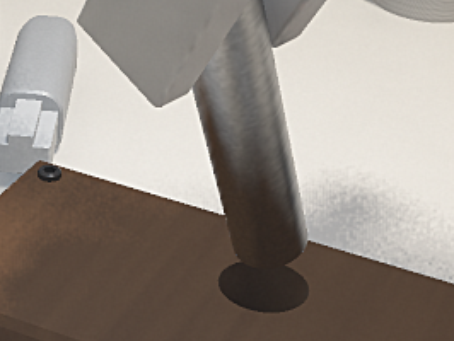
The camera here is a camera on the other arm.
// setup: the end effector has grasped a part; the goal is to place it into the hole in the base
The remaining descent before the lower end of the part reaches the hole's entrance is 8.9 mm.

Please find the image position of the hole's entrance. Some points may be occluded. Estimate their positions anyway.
(263, 285)
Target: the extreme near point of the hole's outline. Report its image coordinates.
(259, 311)
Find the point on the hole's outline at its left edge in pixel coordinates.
(218, 279)
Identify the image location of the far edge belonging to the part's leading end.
(271, 212)
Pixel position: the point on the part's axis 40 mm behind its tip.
(227, 48)
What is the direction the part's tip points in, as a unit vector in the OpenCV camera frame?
[0.22, 0.64, 0.73]
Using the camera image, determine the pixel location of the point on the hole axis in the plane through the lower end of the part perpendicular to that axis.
(270, 239)
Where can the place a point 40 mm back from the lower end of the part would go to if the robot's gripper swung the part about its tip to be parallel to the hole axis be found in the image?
(304, 5)
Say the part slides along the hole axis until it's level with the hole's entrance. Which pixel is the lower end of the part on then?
(263, 285)
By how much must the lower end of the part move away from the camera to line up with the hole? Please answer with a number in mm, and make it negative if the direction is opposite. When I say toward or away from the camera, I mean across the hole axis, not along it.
0.0
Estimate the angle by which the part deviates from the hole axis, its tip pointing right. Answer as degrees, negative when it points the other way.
14
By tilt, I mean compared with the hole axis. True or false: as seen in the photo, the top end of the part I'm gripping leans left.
True
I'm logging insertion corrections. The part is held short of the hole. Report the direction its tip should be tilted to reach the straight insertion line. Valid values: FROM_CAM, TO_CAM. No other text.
TO_CAM
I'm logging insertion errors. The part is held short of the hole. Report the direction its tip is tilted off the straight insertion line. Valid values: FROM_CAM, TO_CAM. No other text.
FROM_CAM
